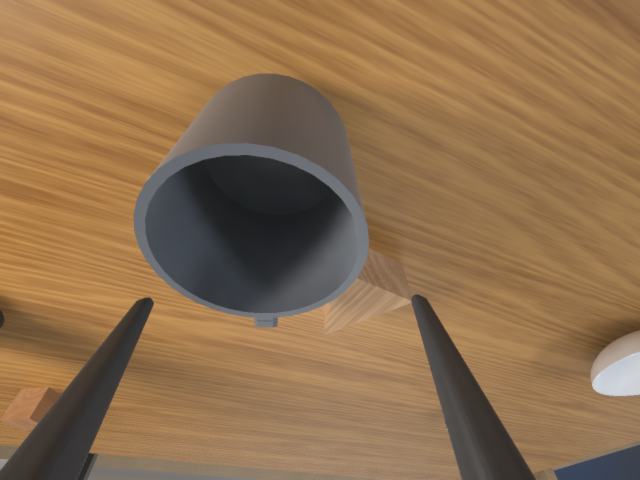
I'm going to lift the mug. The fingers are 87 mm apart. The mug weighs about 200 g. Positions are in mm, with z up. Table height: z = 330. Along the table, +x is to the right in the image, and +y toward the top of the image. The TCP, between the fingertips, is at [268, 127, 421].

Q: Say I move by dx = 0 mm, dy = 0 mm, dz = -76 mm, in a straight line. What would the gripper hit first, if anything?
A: The mug

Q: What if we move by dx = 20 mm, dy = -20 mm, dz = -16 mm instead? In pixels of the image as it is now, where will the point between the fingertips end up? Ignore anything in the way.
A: [338, 298]

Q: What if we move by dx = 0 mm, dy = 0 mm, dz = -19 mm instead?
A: [286, 259]
